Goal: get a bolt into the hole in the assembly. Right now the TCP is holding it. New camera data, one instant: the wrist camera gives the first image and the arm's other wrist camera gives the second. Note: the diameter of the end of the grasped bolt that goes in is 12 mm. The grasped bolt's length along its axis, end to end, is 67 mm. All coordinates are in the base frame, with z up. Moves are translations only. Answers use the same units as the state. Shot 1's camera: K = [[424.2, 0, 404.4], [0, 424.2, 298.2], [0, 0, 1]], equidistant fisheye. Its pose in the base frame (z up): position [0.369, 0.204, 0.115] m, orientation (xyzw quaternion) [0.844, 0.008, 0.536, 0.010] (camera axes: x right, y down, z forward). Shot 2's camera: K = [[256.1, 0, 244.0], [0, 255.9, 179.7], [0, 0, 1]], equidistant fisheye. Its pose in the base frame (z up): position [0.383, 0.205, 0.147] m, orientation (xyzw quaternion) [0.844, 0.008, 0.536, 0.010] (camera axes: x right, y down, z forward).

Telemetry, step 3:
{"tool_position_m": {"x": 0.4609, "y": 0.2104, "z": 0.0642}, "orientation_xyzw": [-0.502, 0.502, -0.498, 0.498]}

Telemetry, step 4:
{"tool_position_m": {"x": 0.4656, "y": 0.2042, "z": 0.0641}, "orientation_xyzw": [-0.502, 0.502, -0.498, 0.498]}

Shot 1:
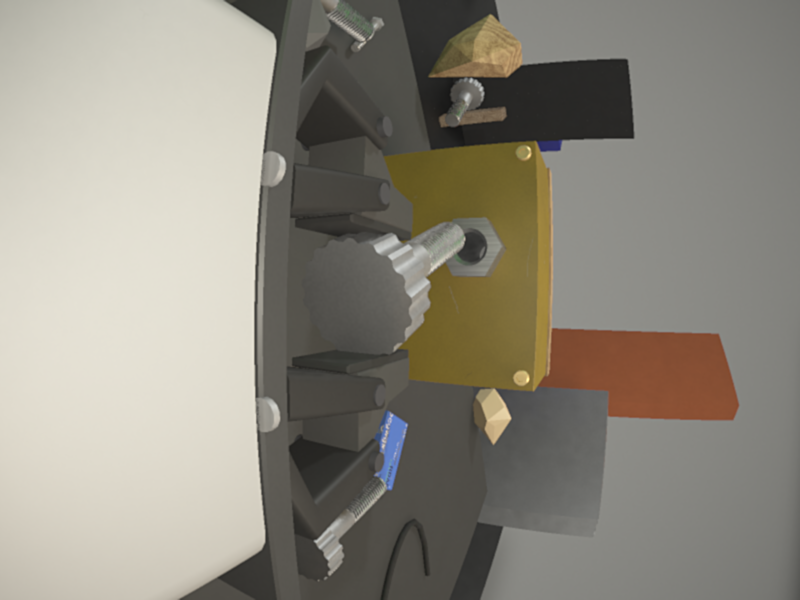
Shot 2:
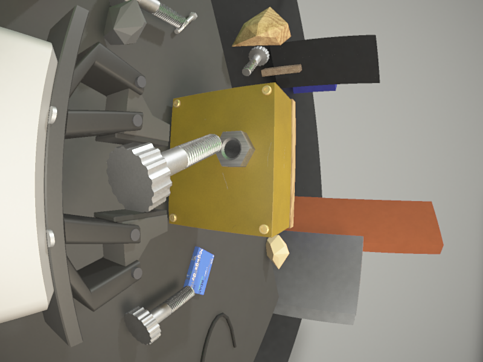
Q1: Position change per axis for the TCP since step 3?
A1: {"x": 0.0047, "y": -0.0062, "z": -0.0001}
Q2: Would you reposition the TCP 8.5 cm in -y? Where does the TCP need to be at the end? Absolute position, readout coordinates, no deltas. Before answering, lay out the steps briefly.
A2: Now at {"x": 0.4656, "y": 0.2042, "z": 0.0641}
Move by {"x": 0.0000, "y": -0.0850, "z": 0.0000}
x: 0.4656 + 0.0000 = 0.4656
y: 0.2042 - 0.0850 = 0.1192
z: 0.0641 + 0.0000 = 0.0641
Answer: {"x": 0.4656, "y": 0.1192, "z": 0.0641}
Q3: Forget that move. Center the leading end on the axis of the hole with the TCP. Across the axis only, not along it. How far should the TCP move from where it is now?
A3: {"x": 0.0000, "y": -0.0010, "z": 0.0016}
